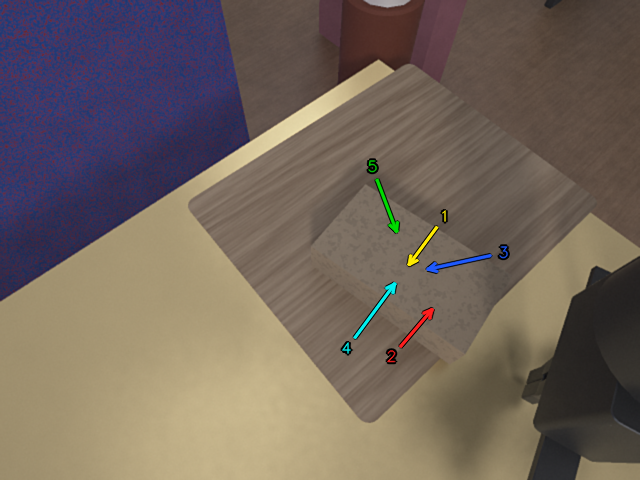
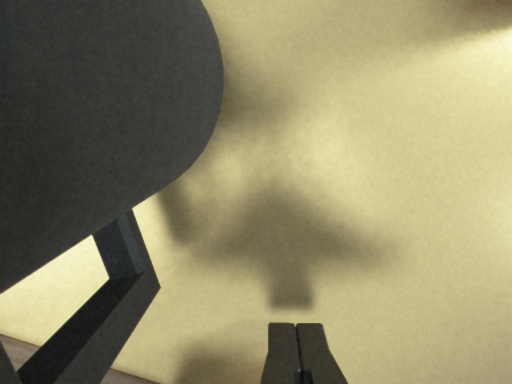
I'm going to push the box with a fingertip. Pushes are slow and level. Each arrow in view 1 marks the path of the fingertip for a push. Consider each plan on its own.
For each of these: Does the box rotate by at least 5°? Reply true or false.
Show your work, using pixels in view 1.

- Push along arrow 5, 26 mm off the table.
Center of mass: (405, 270)
Path: (377, 179) to (396, 231)
Looking along the push, its line passes 1 mm left of the center of mass.
The fingertip meets that side 52° from head-on, so it slides along it, and the force ends up right of the center of mass.
That turns it counterclockwise.
Answer: true

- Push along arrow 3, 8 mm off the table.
Center of mass: (405, 270)
Path: (490, 255) to (428, 269)
The line of the push goes through the center of mass.
The fingertip meets that side 39° from head-on, so it slides along it, and the force ends up left of the center of mass.
That turns it clockwise.
Answer: true
